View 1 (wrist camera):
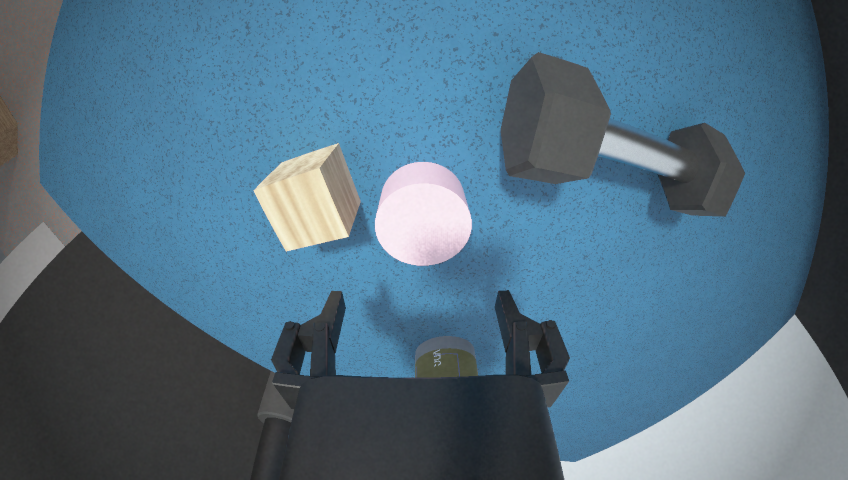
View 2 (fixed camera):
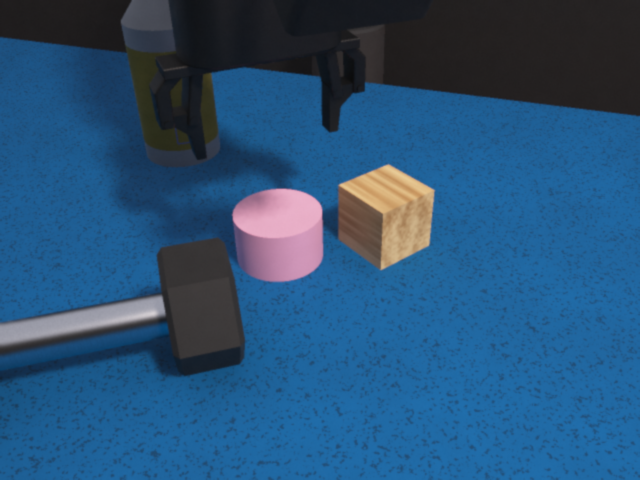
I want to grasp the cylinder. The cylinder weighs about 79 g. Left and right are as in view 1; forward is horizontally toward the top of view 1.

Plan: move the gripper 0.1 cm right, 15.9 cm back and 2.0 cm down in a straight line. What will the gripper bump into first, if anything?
The bottle
